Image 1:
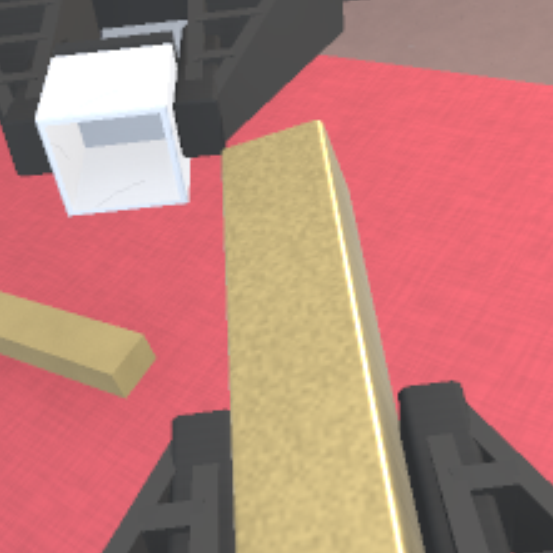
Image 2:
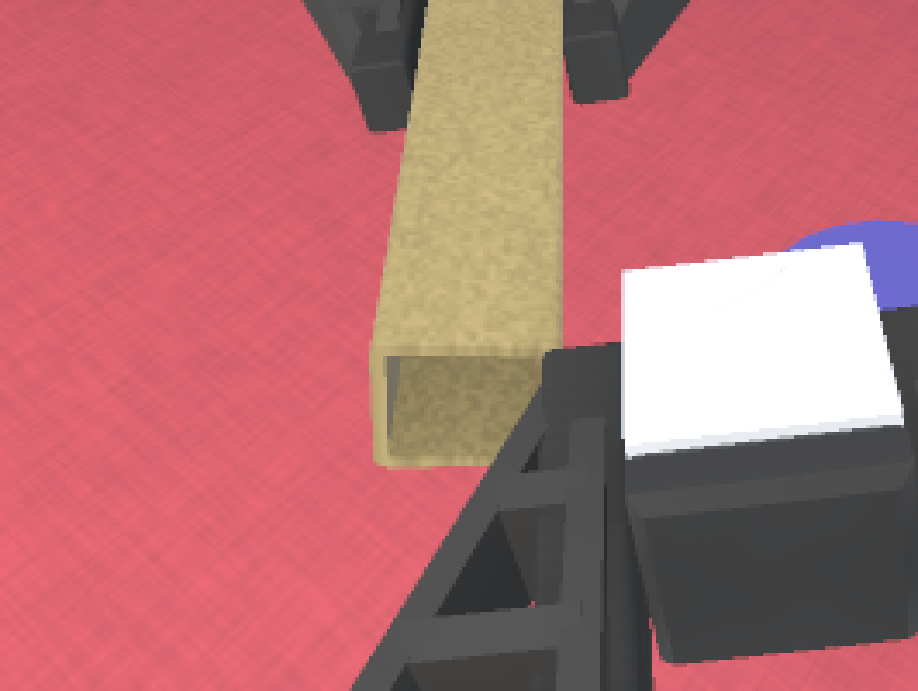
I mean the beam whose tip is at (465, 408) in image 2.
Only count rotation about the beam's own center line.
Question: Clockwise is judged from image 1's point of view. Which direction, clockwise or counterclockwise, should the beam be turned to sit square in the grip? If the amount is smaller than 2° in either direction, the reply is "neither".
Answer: Clockwise

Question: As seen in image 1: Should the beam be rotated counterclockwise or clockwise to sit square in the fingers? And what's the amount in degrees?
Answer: 12.7° clockwise

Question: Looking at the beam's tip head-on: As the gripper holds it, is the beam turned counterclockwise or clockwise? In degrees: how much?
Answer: 12.7° clockwise
